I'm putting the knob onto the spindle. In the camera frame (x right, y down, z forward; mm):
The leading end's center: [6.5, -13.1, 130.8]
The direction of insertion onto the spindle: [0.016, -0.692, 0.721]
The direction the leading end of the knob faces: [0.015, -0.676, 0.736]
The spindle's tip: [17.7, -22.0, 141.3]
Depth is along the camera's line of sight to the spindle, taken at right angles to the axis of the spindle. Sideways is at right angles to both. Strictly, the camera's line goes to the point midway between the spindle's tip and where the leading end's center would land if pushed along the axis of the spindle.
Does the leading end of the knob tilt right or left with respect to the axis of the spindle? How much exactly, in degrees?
Left, 0.2 degrees

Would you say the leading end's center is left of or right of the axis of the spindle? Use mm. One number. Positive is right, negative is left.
-10.7

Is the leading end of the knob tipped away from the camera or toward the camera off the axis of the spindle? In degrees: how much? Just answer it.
Away, 1.2 degrees

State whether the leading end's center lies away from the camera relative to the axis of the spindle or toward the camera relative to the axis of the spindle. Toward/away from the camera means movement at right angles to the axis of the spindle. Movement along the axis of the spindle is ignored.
Toward
